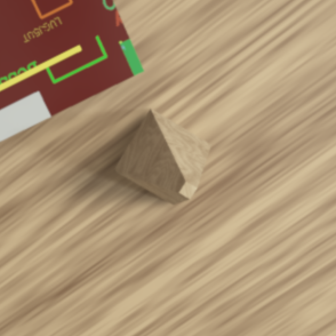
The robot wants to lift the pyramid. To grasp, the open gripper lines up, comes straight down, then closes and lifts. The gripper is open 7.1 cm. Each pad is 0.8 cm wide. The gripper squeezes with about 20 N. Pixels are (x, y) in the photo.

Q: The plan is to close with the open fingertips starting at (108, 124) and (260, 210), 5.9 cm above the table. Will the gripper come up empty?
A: No.
